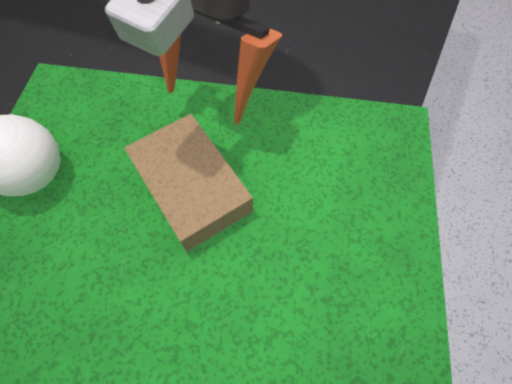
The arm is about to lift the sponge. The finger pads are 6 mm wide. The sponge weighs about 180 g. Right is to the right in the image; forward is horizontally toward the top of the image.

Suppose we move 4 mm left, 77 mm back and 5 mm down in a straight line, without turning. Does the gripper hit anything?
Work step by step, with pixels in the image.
Path of the gripper's tip: (203, 107) to (193, 180)
Height above the table: 31 mm to 26 mm
After 40 mm, a finger hits the sponge at (164, 127).
Answer: Yes.
